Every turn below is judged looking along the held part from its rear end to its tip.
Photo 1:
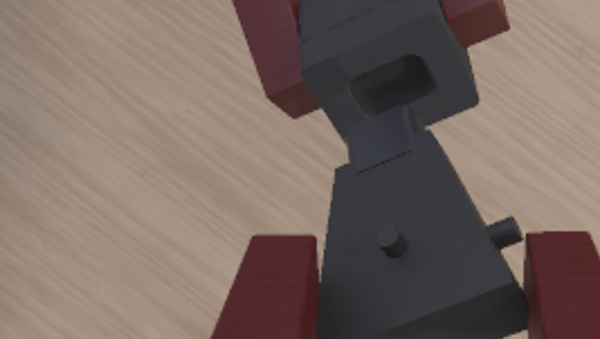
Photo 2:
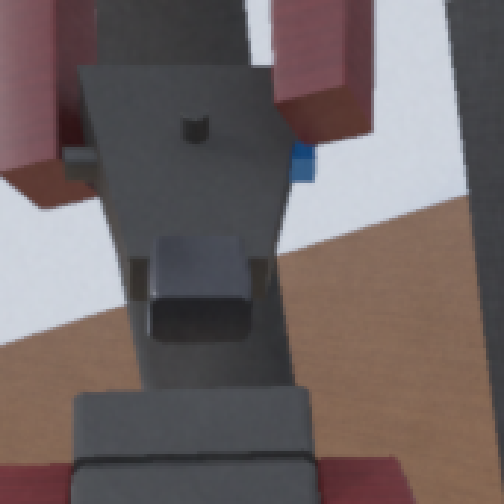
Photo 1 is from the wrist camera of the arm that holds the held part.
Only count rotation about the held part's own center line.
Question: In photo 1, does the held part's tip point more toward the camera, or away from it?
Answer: away
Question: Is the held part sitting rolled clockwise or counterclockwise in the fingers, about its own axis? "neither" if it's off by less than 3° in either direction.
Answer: counterclockwise
